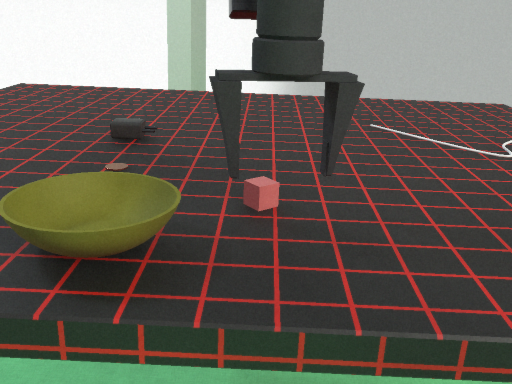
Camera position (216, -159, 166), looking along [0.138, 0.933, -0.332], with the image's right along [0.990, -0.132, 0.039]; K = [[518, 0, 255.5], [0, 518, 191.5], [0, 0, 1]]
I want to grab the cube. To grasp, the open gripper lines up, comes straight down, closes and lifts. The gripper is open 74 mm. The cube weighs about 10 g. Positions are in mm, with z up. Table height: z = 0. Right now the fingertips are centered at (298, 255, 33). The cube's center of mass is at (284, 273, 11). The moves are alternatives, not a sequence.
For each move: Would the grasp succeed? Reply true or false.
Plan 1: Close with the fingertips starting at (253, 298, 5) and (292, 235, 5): true
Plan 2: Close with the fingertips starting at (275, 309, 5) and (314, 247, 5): true
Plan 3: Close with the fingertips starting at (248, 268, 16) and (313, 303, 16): true
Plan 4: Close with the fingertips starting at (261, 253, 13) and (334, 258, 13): false
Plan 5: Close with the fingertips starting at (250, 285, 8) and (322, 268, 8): true
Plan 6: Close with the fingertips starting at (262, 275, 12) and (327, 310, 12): false
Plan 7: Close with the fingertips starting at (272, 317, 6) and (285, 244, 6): true
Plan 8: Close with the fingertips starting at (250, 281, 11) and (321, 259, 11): true
